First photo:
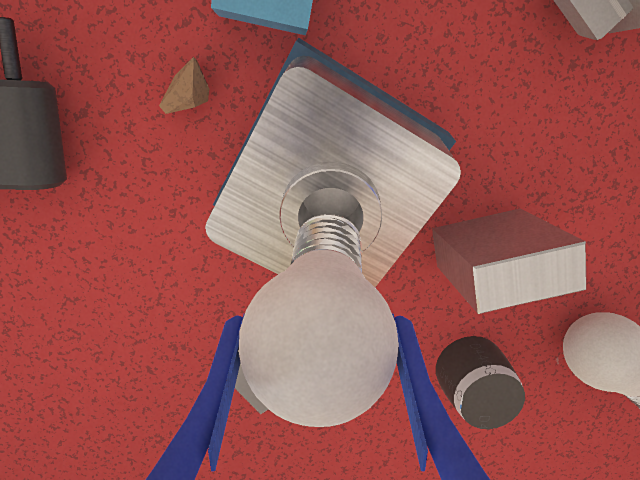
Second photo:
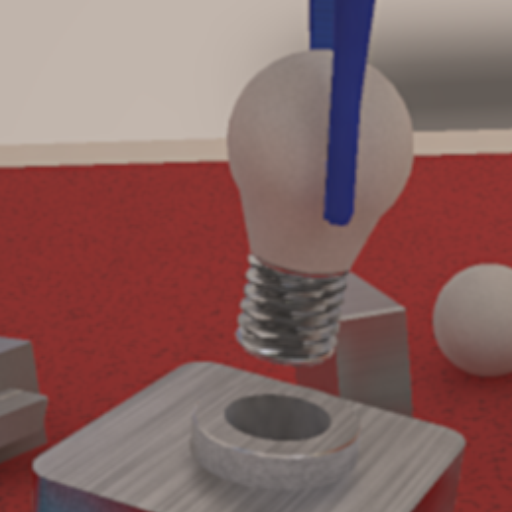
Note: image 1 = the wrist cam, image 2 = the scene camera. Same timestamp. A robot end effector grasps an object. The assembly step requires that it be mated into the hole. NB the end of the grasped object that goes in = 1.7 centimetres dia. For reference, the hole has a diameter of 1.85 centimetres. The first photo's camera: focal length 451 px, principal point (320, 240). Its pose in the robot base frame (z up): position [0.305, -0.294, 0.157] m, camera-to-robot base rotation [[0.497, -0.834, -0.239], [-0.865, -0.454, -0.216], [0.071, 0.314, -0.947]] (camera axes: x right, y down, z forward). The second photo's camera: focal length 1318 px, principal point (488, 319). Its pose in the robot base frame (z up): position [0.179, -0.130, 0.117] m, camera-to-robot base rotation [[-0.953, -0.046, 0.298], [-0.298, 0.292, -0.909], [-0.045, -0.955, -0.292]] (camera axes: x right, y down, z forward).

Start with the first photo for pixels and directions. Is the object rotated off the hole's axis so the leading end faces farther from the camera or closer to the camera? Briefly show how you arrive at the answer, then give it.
If it were straight, the object would be seen about 29° from end-on
It's seen about 32° from end-on
Its tail end leans 32 - 29 = 3° farther from the camera, so its leading end points closer to the camera
Answer: Closer
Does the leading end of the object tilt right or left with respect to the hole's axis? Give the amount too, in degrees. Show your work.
Leading end at (328, 241)
50 mm back along its center line: (311, 406)
If it were straight, that would be at (323, 394)
The difference has a component of 11.5 px left
At about 6.27 px/mm, that's 11.5 / 6.27 = 1.8 mm
Its tail end leans asin(1.8 / 50) = 2° that way, so its leading end points right
Answer: Right, 2°
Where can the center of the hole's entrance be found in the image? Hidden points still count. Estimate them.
(330, 218)
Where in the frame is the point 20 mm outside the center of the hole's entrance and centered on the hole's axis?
(329, 254)
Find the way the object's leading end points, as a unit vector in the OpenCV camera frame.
[0.07, -0.53, 0.85]
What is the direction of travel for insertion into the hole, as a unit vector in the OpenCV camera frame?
[0.03, -0.48, 0.88]
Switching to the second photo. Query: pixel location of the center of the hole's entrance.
(278, 417)
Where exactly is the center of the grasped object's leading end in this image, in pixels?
(285, 345)
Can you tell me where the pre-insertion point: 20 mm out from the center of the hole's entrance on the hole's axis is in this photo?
(289, 309)
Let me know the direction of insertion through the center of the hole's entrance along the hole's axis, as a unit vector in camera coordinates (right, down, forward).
[-0.15, 0.93, 0.35]
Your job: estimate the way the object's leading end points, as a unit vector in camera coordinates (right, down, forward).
[-0.22, 0.91, 0.37]
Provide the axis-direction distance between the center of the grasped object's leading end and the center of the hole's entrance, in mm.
13.6 mm
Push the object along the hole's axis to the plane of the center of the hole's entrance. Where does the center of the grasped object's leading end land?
(277, 417)
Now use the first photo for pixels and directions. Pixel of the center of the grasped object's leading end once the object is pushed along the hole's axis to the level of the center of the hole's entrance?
(329, 217)
